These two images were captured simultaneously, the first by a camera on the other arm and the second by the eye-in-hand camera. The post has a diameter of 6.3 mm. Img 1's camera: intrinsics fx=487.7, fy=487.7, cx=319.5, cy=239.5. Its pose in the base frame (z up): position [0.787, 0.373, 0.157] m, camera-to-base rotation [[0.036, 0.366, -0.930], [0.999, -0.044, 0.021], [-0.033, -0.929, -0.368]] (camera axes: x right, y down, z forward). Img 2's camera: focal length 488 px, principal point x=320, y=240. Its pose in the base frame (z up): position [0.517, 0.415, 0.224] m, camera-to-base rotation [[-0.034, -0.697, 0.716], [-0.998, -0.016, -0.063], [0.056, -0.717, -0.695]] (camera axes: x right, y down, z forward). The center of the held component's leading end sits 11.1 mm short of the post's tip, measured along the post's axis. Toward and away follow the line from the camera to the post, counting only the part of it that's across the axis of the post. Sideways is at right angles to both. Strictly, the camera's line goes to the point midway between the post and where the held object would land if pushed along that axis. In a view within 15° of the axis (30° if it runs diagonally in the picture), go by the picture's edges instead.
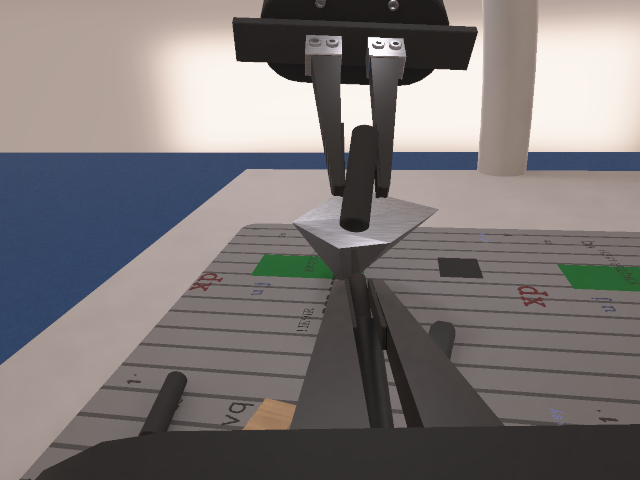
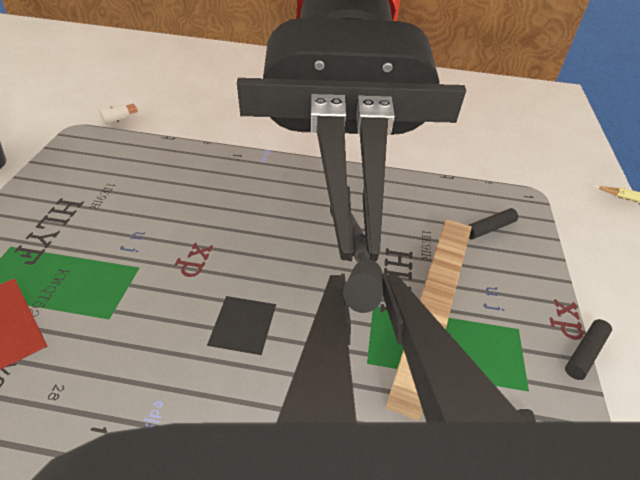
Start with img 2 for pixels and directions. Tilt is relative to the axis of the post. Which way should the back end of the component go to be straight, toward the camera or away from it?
Away from the camera, by 15°.
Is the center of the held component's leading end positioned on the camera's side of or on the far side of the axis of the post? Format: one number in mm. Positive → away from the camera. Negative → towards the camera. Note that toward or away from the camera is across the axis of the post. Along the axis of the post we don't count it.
-0.6
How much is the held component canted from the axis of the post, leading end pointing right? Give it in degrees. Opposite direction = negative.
4
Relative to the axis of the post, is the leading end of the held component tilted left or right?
Right
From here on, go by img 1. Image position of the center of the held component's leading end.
x=354, y=225
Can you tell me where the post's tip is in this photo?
x=353, y=251
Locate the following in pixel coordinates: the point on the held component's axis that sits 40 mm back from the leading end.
x=365, y=135
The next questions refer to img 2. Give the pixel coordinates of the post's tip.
x=366, y=264
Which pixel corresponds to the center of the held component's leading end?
x=367, y=274
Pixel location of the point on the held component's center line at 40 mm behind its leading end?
x=363, y=293
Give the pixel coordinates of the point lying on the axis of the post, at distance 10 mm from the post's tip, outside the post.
x=370, y=273
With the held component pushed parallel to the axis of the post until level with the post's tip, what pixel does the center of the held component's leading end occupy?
x=362, y=264
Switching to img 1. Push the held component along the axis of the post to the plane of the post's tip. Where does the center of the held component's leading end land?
x=357, y=250
